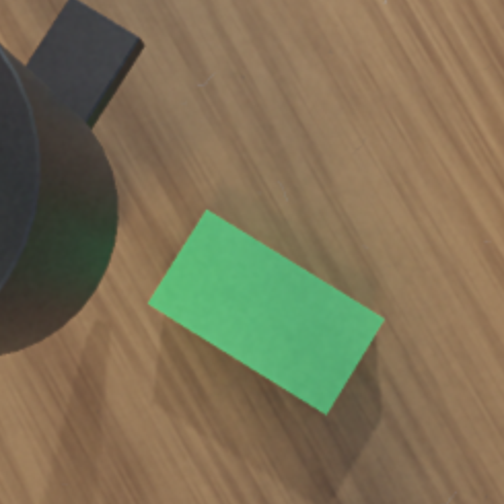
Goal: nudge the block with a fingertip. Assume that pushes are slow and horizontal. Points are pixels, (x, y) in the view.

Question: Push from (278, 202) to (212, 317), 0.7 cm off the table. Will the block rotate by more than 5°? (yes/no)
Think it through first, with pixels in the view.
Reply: In the view, it goes mostly down.
The center of mass is at (267, 311).
The push's line passes left of the center of mass.
Pushing down, left of the center of mass, turns it counterclockwise.
Answer: yes
